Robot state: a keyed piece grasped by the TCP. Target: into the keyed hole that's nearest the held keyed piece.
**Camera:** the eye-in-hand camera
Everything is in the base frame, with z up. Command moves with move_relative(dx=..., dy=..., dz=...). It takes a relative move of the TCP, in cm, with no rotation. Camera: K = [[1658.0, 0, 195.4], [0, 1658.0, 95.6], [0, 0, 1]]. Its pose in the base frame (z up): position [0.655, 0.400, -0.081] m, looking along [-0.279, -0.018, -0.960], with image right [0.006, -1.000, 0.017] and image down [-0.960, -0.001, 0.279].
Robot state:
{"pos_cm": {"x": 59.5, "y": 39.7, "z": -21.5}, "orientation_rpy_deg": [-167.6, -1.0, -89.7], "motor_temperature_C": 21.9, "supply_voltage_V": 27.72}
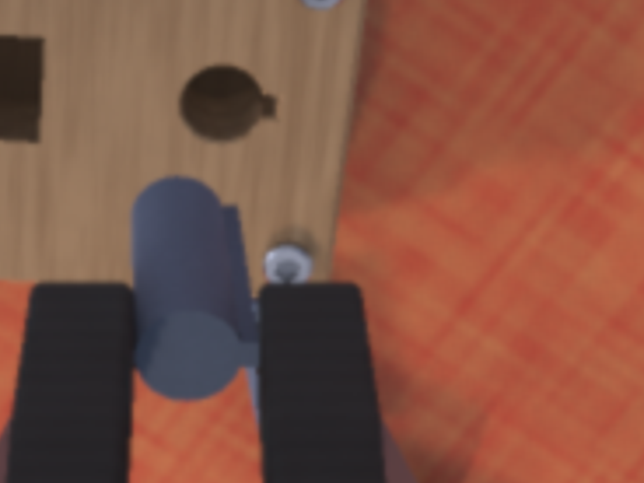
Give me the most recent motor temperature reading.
21.9 C

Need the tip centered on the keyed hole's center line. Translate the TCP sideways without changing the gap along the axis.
move_relative(dx=0.0, dy=-0.5, dz=0.0)

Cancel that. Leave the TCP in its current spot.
move_relative(dx=0.0, dy=0.0, dz=0.0)
